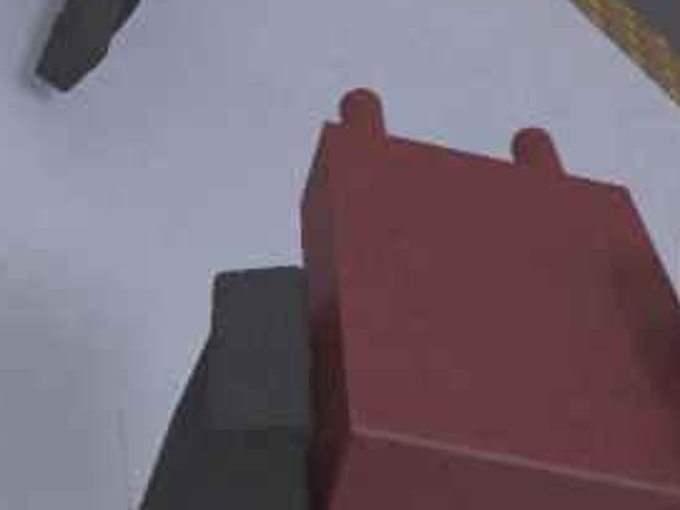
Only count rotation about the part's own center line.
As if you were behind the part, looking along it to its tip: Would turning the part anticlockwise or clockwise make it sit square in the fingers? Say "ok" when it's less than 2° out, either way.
Anticlockwise

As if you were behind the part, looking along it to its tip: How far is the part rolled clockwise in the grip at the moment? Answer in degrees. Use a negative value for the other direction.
19

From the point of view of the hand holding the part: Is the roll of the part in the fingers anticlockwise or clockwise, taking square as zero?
Clockwise

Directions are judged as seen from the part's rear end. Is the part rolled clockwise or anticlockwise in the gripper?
Clockwise
